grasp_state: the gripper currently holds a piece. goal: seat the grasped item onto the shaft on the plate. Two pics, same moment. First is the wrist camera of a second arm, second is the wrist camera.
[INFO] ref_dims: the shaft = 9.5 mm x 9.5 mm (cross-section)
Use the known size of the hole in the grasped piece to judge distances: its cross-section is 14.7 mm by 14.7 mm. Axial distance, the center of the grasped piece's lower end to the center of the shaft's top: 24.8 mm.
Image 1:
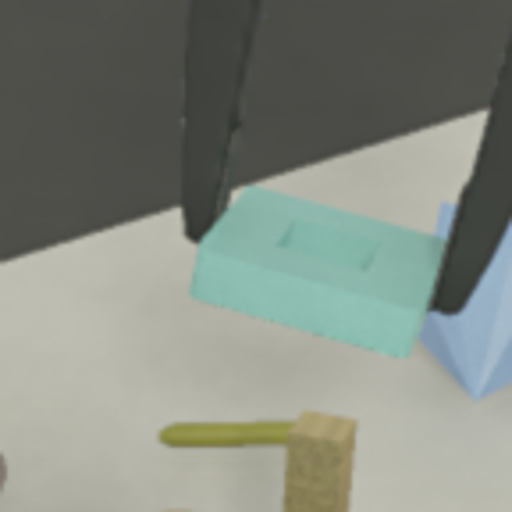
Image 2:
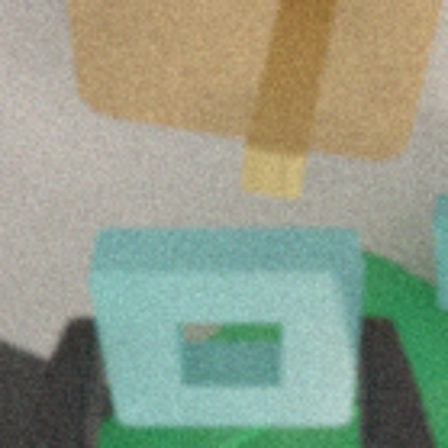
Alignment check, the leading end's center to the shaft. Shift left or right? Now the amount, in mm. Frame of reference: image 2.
1 mm right

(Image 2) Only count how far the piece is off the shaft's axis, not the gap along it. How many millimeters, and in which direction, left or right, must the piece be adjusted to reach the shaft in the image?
1 mm, right

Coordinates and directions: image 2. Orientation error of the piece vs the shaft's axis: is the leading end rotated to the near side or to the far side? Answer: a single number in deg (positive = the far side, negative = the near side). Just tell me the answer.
3

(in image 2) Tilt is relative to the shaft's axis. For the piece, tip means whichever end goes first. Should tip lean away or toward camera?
toward

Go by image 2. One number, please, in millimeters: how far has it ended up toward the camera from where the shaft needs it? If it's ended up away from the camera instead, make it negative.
-4 mm

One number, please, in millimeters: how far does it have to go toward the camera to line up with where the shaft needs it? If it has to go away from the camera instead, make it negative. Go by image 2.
+4 mm

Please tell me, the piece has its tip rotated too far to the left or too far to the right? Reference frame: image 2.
Too far to the left.

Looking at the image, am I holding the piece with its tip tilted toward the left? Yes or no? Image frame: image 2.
Yes

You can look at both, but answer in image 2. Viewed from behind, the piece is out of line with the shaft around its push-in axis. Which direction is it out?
Counterclockwise

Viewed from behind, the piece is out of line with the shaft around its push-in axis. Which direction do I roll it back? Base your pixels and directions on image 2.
Clockwise
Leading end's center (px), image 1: (318, 291)
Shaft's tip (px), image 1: (323, 425)
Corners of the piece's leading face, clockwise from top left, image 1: (239, 229), (440, 286), (407, 361), (185, 297)
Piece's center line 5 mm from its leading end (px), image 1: (325, 262)
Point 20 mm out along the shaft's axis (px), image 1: (332, 314)
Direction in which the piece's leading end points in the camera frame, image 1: [-0.19, 0.83, 0.52]
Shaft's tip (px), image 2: (271, 174)
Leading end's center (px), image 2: (232, 311)
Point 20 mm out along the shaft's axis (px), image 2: (250, 272)
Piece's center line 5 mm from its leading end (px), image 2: (230, 338)
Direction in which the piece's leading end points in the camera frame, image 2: [0.00, -0.78, 0.62]
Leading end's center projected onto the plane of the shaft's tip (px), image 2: (260, 188)
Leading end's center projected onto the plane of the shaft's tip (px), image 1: (307, 432)
